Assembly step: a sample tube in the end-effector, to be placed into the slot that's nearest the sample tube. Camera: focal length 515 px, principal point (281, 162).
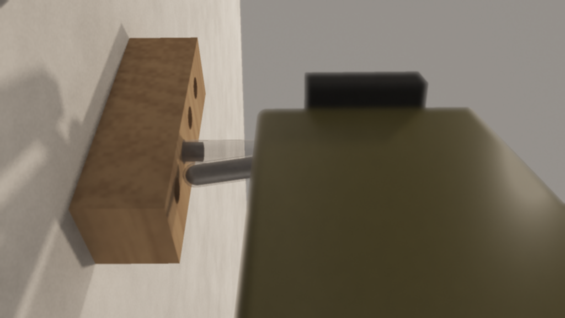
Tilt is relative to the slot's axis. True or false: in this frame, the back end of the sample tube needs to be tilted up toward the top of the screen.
False

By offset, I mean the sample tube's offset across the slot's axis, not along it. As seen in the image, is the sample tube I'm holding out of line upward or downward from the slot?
upward

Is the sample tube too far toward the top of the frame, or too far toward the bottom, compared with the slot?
Too far toward the top
